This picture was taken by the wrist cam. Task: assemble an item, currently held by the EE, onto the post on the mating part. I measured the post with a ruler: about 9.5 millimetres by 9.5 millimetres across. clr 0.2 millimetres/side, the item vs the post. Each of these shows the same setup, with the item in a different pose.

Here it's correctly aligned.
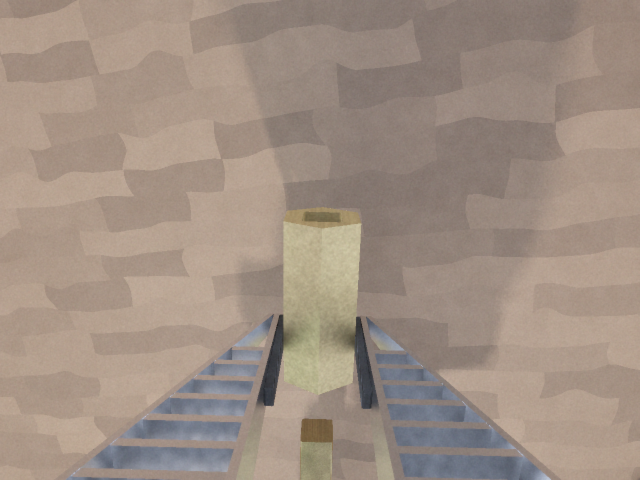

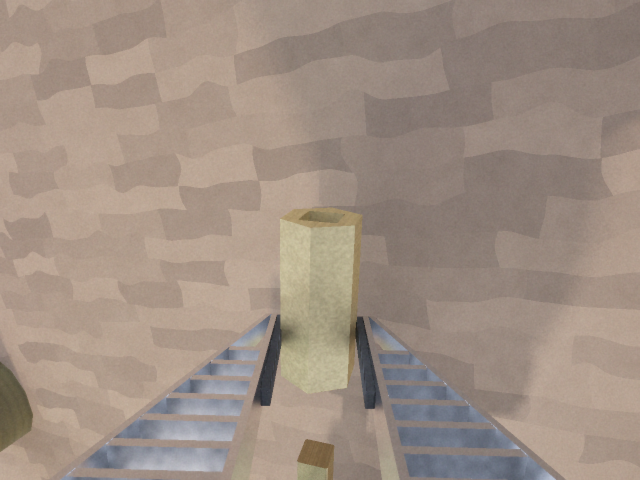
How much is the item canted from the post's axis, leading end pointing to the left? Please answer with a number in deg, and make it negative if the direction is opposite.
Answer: 0
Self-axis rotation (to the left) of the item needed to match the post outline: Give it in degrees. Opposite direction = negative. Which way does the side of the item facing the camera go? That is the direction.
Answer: 0
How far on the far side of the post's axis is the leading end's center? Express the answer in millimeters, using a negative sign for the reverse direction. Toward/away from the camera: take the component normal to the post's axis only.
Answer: 0
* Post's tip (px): (316, 453)

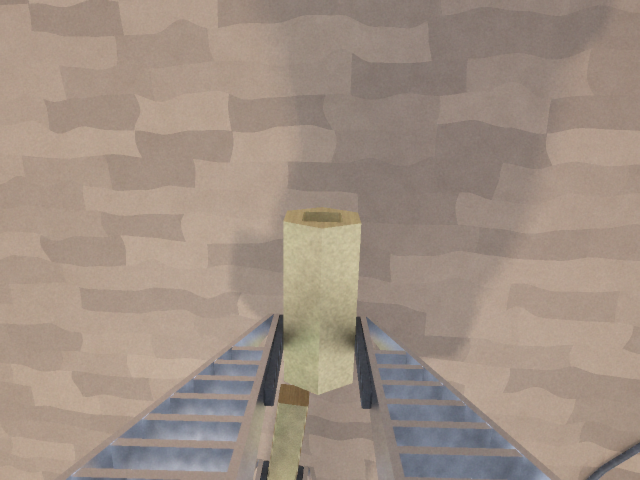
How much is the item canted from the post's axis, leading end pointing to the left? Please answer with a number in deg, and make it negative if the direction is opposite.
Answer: -7
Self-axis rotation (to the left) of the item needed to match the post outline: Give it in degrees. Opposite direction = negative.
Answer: 0
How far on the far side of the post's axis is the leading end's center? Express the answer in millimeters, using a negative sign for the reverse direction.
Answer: -9
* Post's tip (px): (294, 394)

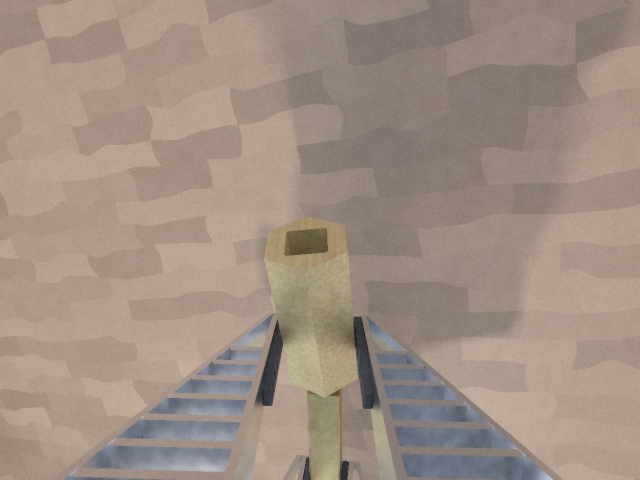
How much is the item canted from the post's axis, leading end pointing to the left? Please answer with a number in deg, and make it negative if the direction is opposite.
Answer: -5
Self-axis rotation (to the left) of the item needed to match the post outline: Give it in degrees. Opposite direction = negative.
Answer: +7
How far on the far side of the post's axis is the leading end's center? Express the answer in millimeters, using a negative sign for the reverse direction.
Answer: 0
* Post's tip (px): (324, 385)

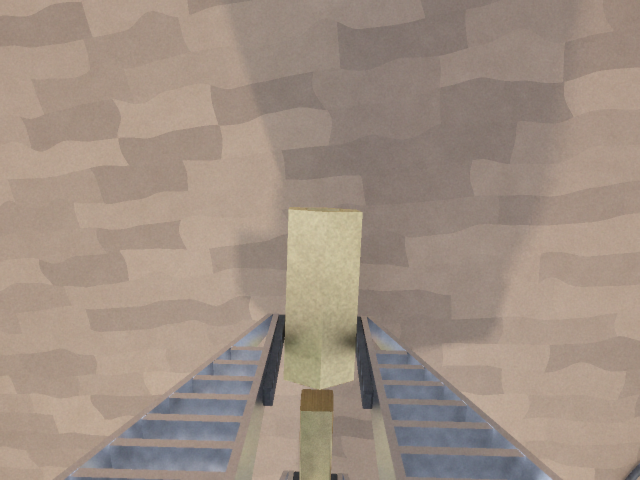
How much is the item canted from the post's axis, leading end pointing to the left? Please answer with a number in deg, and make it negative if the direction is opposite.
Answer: +1
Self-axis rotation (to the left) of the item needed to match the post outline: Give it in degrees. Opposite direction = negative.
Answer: +3
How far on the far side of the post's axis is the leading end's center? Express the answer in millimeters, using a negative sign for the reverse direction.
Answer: -2
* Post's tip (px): (317, 400)

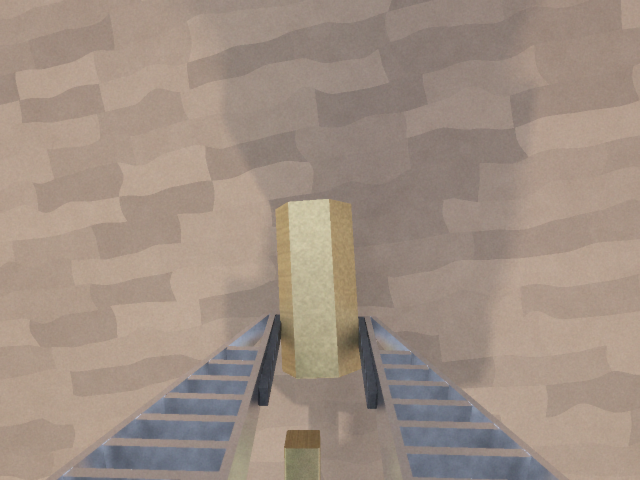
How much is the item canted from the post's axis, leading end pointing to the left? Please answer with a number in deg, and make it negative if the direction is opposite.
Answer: -3
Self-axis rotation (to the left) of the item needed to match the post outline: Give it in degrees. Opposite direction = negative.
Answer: +24
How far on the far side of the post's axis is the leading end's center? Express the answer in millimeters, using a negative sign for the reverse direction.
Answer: 0
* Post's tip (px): (302, 438)
